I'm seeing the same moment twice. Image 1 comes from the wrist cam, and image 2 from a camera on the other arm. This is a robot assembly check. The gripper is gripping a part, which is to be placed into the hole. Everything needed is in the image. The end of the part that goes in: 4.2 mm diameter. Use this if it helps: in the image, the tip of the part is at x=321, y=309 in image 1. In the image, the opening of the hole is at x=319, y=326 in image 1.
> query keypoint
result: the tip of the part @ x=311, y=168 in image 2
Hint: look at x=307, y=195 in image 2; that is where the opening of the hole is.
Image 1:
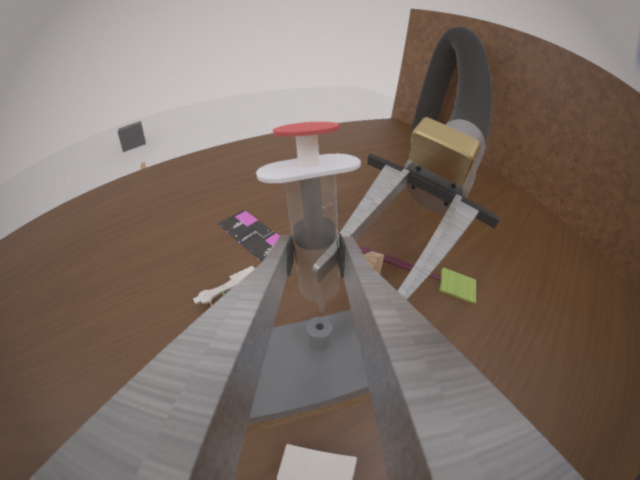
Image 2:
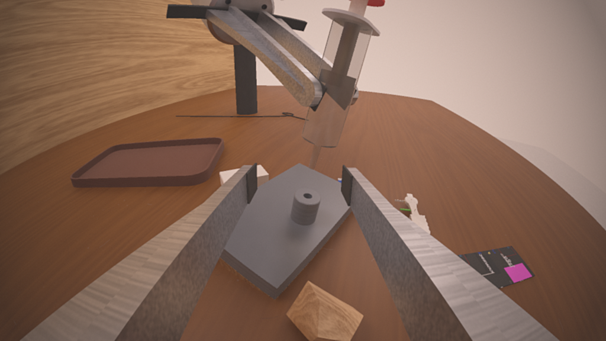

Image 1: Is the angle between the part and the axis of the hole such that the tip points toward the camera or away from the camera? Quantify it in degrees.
0 deg
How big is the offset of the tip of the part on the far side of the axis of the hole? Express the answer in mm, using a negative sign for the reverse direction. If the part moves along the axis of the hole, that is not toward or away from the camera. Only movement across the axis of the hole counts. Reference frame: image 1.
-1.7
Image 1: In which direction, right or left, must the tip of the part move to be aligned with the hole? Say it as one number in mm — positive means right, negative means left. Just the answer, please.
-0.5
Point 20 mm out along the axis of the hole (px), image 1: x=320, y=305
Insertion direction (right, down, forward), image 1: [-0.03, 0.83, 0.56]
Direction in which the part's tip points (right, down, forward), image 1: [0.06, 0.83, 0.56]
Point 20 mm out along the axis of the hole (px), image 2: x=314, y=167
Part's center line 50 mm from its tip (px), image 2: x=336, y=81
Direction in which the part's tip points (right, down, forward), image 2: [-0.24, 0.86, 0.44]
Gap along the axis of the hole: 18.7 mm
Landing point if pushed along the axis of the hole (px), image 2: x=305, y=194
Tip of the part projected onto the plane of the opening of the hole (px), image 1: x=320, y=328
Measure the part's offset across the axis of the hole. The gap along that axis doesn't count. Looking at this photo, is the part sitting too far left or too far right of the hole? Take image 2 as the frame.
It's sitting too far left.
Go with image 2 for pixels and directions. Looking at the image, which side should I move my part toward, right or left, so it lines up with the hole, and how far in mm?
Right, 1.5 mm
